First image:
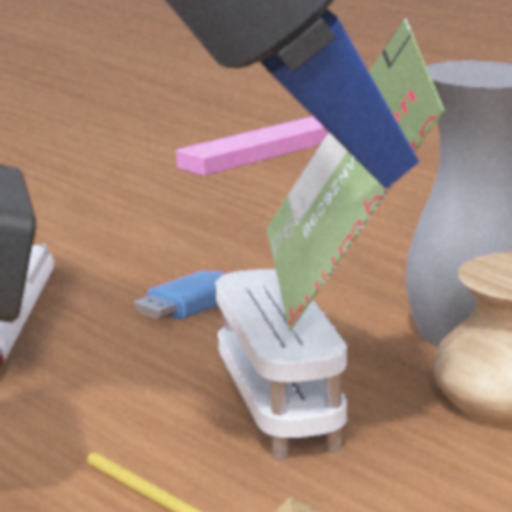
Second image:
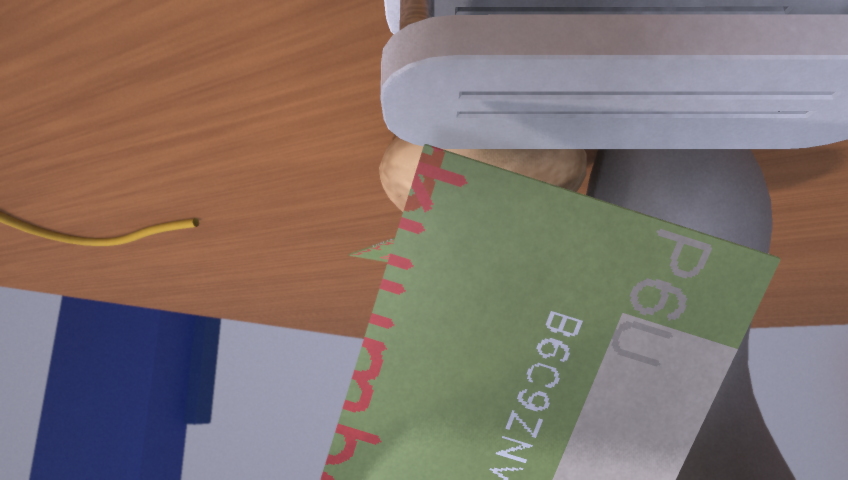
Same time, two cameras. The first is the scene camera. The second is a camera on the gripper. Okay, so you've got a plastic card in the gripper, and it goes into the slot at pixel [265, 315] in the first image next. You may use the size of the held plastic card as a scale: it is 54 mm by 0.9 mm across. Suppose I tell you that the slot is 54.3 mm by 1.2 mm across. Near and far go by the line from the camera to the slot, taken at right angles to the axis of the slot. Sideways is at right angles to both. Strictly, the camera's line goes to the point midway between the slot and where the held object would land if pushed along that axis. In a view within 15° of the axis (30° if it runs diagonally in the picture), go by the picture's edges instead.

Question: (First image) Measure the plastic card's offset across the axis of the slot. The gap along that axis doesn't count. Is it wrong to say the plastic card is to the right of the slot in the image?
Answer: No
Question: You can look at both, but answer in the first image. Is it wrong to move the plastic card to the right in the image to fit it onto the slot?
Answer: Yes
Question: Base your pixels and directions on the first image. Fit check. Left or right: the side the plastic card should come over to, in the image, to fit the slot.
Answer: Left
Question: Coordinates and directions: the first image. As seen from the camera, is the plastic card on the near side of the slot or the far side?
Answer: near
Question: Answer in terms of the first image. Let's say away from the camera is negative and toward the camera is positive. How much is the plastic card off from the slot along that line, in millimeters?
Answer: +6 mm
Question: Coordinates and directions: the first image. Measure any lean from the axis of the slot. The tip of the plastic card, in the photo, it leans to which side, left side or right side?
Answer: left
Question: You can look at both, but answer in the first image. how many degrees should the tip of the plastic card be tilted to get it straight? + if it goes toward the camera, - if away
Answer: +13°
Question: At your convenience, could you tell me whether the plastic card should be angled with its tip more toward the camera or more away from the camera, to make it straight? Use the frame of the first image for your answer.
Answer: Toward
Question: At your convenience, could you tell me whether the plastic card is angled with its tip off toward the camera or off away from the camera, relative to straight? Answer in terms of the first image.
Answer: Away
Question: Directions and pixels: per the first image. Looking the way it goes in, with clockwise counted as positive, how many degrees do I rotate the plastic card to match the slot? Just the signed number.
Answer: -2
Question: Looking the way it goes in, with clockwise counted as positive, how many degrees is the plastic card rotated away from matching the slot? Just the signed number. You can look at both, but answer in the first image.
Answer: +2
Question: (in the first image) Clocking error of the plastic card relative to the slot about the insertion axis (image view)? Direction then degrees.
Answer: CW 2 deg
